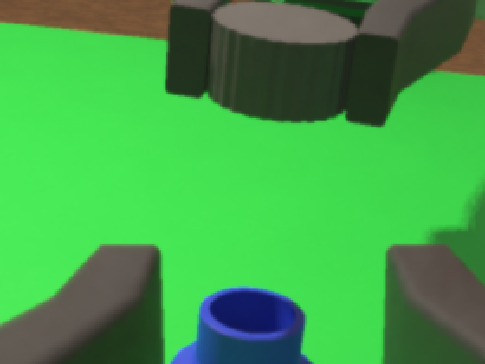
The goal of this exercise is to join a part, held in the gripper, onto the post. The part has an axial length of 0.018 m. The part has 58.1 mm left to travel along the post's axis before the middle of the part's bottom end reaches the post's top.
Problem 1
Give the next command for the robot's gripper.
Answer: It's lined up and straight, so slide it straight on.
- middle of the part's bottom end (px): x=276, y=98
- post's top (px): x=252, y=311
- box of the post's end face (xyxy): [201, 287, 303, 337]
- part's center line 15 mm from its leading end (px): x=284, y=35
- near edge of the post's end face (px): x=249, y=337
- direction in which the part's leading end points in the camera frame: [-0.11, 0.87, 0.48]
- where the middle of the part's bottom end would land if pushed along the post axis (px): x=252, y=311
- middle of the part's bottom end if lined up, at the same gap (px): x=277, y=98
